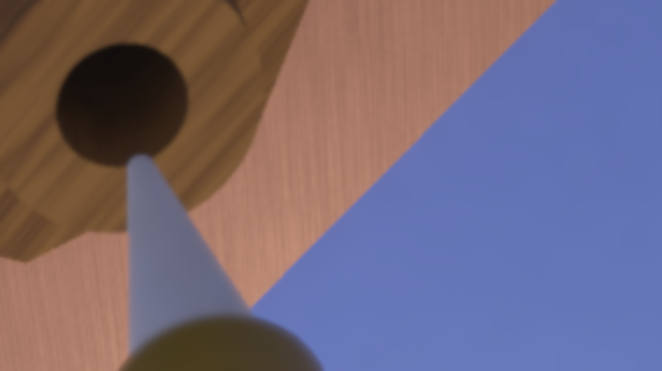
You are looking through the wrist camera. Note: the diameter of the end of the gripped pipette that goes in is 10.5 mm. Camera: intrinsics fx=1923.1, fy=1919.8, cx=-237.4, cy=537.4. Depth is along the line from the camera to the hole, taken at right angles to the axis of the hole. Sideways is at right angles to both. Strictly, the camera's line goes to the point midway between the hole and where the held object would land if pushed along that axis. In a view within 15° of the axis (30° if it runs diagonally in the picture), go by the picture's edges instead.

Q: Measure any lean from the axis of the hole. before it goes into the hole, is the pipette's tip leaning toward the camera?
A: no
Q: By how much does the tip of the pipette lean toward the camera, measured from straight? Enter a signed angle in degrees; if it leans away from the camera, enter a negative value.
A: -3°
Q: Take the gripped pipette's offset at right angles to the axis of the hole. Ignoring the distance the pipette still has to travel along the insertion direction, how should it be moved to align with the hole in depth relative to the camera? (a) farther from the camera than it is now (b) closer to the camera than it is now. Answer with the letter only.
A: b
